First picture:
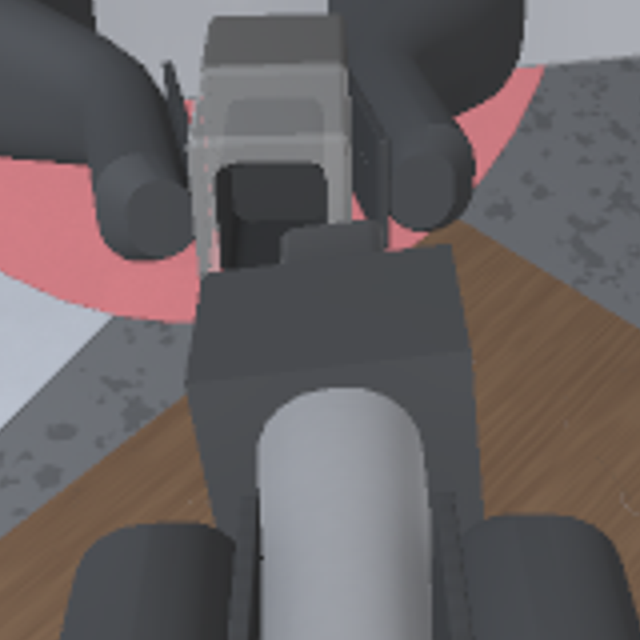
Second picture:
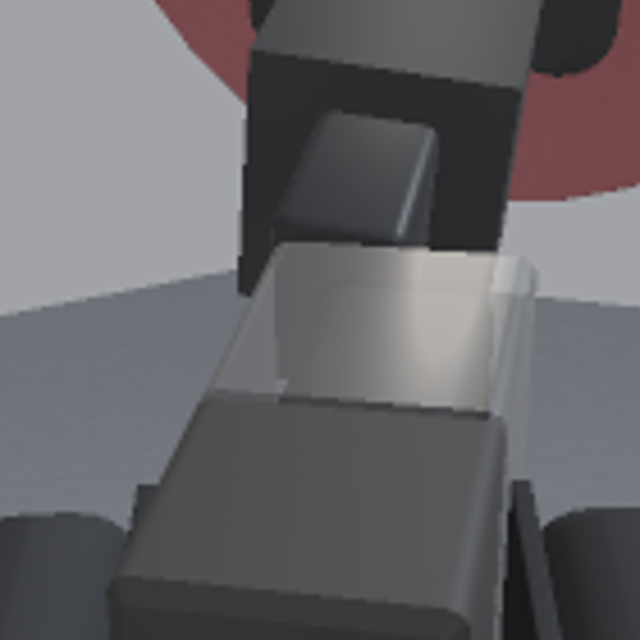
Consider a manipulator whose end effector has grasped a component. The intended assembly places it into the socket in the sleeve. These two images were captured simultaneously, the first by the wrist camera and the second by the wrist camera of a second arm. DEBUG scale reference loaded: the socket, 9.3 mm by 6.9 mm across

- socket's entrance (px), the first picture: (273, 232)
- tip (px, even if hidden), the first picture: (339, 286)
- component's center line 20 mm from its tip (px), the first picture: (344, 450)
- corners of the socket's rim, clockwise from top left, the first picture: (216, 167), (322, 164), (326, 293), (227, 296)
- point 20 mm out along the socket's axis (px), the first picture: (264, 395)
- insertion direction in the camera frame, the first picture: [-0.01, -0.65, 0.76]
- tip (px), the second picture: (331, 311)
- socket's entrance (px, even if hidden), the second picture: (402, 388)
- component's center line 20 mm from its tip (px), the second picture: (395, 128)
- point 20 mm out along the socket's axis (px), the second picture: (458, 199)
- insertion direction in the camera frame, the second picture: [-0.19, 0.58, -0.79]
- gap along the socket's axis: 7.1 mm
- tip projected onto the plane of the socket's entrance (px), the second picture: (301, 386)
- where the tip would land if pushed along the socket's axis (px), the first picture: (338, 235)
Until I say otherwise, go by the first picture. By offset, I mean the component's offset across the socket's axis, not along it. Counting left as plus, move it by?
4.3 mm
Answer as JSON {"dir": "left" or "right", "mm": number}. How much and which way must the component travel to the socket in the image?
{"dir": "left", "mm": 4.3}
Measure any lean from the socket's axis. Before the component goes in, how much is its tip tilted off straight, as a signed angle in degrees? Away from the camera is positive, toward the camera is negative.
+4°
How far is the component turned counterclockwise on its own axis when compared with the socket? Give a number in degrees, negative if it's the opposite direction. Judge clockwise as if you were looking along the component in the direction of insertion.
6
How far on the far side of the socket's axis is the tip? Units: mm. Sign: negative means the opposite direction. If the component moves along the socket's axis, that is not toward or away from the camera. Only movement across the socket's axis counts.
0.1
